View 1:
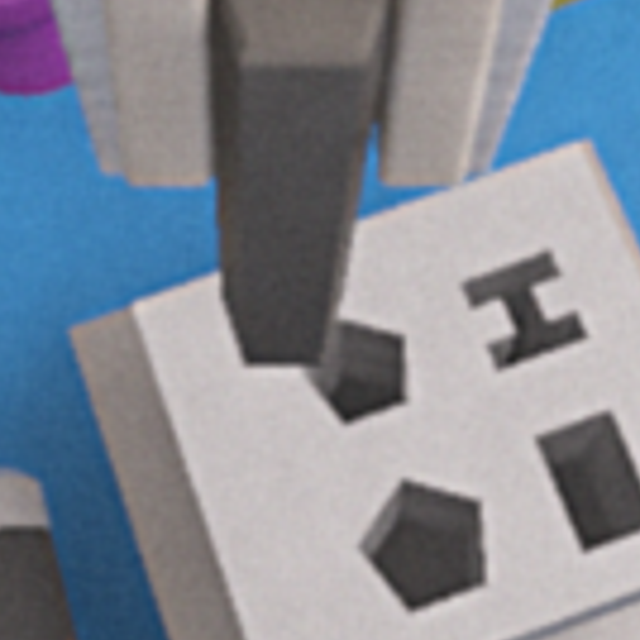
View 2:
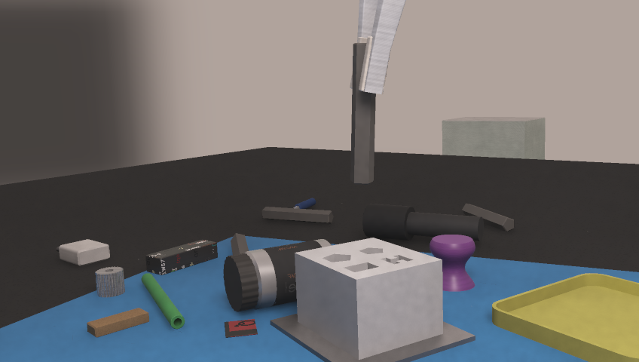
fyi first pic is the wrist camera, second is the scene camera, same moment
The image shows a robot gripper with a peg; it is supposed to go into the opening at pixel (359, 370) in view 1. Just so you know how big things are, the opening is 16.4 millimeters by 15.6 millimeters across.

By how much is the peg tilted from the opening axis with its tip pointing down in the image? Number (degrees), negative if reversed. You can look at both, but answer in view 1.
+2

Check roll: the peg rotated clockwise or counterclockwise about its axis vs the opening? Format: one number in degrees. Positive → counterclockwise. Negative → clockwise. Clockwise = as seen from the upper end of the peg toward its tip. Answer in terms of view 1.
-20

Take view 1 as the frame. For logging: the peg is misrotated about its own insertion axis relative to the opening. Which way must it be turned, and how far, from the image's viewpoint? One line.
counterclockwise 20 degrees

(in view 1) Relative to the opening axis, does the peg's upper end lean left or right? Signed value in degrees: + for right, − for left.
+4

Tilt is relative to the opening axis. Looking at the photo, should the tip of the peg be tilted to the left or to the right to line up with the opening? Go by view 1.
To the right.

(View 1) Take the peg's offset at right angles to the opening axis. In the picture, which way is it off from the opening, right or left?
left

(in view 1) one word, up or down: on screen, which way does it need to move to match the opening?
up
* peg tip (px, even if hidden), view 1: (281,318)
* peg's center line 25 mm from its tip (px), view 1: (285,253)
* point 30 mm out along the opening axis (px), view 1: (358,319)
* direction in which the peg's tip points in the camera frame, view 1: [0.00, 0.39, 0.92]
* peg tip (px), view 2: (361,182)
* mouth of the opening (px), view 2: (372,250)
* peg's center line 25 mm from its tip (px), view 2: (362,144)
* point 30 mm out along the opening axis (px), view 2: (370,205)
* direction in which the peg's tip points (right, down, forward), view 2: [-0.01, 0.98, 0.20]
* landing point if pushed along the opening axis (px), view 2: (363,247)
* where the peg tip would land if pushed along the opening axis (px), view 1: (296,393)

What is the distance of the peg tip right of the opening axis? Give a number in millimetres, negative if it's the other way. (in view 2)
-6
